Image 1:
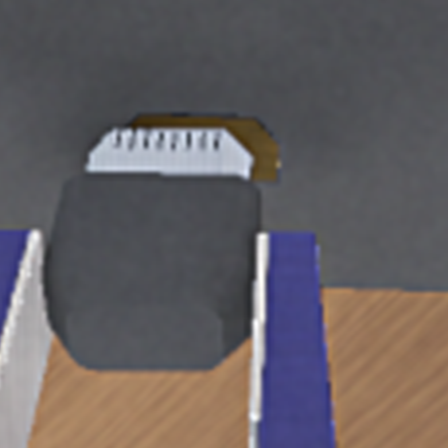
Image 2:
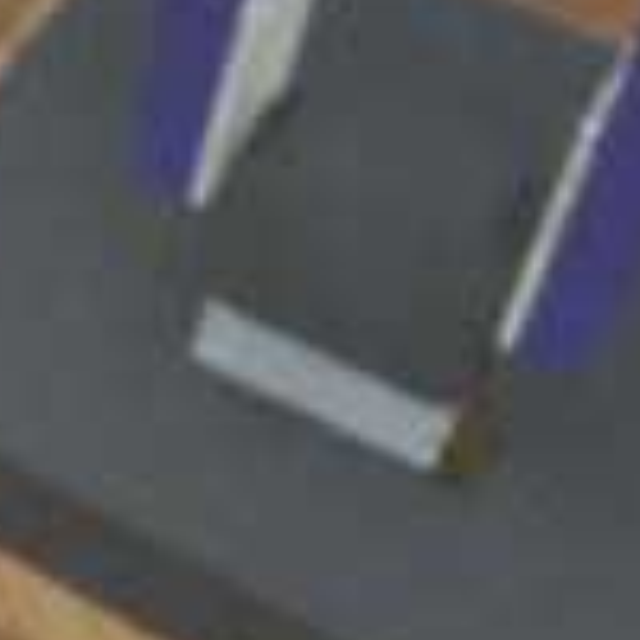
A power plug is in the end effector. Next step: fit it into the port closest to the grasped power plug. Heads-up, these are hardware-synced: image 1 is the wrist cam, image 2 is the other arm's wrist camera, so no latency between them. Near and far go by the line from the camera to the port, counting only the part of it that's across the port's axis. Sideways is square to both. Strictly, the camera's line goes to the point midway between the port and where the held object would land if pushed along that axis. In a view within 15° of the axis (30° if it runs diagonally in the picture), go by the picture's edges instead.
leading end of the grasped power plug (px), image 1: [171, 159]
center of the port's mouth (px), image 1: [197, 148]
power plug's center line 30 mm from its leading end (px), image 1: [145, 335]
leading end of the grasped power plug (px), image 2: [332, 372]
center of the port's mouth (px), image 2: [372, 391]
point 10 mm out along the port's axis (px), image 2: [397, 320]
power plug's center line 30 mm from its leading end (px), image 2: [406, 151]
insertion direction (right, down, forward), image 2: [-0.06, 0.69, 0.72]
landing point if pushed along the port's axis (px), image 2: [329, 380]
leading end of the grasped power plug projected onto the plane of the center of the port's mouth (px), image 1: [172, 153]
